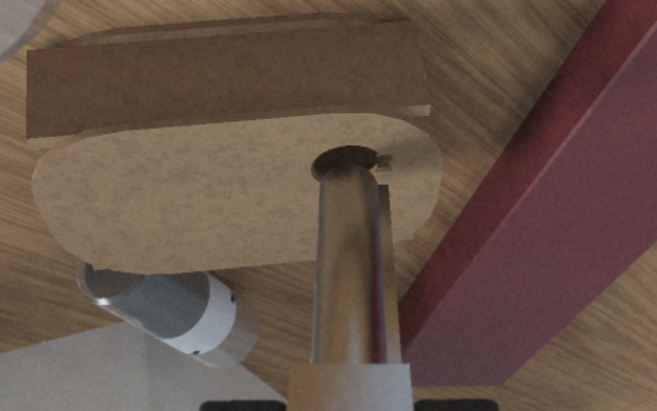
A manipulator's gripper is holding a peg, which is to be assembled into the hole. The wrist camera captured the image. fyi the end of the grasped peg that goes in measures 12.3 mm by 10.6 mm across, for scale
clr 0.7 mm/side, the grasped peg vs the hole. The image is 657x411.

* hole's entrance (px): [346, 166]
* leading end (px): [349, 189]
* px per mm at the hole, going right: 5.6
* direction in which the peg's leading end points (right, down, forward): [-0.04, -0.61, 0.79]
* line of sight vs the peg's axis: 27.9 deg
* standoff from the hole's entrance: 0.4 cm
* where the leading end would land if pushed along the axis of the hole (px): [346, 169]
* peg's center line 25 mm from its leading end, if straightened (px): [366, 315]
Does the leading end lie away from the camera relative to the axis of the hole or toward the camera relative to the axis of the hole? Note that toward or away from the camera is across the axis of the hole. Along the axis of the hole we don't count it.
away
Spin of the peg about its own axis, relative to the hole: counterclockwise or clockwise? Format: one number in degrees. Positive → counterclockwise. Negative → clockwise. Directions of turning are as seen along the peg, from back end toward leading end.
-1.4
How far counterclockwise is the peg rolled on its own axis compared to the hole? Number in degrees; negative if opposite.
-1.4
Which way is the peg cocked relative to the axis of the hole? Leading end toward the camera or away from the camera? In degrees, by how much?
30.4 deg away
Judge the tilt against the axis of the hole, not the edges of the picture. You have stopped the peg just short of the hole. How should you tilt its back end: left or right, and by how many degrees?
Right, 3.6°
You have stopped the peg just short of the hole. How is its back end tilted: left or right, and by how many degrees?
Left, 3.6°
